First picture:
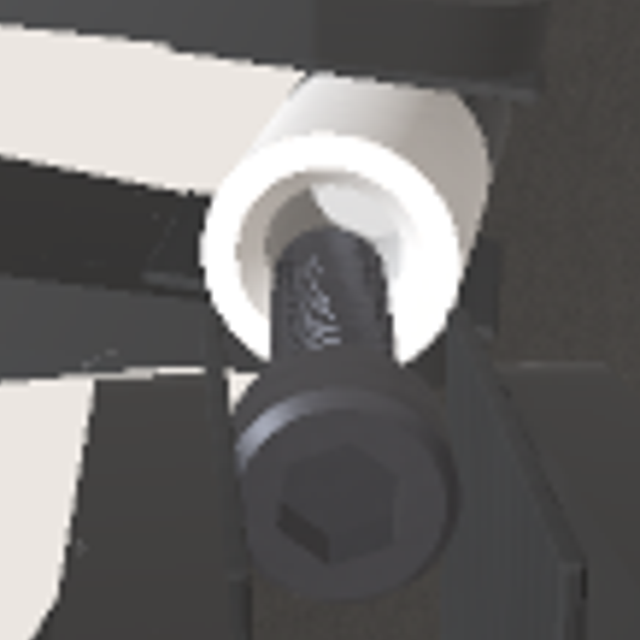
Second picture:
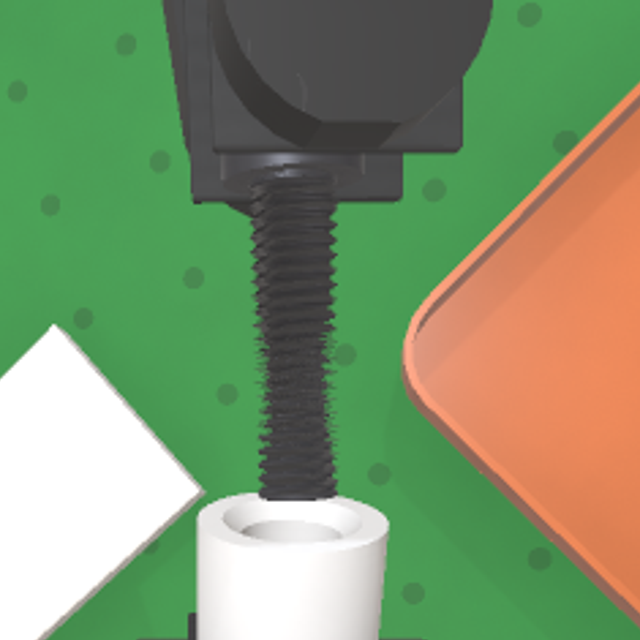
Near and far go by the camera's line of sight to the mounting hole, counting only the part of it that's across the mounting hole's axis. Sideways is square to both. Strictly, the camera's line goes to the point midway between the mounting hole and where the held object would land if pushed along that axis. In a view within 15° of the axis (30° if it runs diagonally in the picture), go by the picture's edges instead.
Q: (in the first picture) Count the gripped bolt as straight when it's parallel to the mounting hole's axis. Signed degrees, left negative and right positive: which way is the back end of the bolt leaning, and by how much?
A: +9.5°
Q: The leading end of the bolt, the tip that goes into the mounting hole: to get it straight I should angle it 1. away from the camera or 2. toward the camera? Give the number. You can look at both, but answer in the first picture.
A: 2
